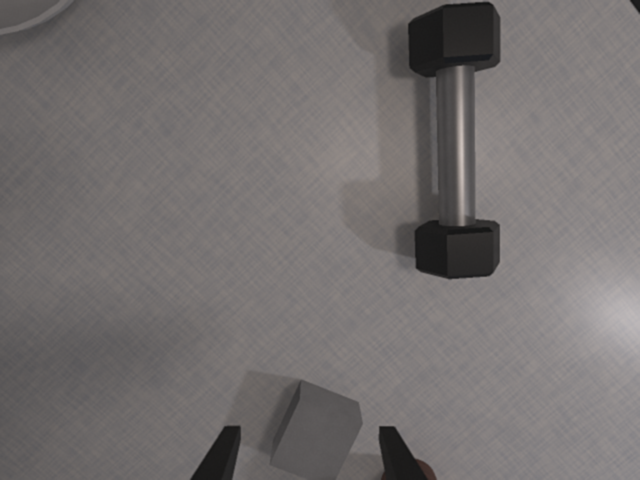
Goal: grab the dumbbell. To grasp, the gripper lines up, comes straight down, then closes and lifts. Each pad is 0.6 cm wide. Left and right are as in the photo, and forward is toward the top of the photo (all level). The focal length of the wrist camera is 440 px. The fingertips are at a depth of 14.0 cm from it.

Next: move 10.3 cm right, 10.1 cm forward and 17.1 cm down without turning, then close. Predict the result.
It's held firmly, and lifts cleanly.

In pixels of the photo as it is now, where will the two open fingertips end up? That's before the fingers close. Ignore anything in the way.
[432, 137] and [498, 138]
